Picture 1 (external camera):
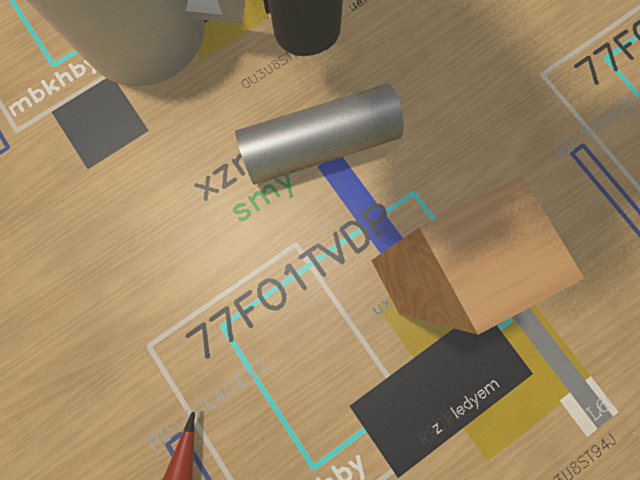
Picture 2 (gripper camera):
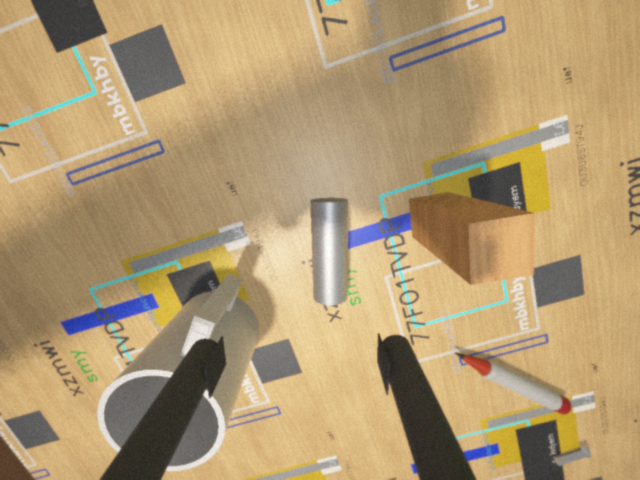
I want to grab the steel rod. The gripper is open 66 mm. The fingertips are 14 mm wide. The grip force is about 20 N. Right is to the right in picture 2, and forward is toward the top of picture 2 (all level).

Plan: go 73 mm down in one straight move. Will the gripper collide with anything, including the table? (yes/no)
no
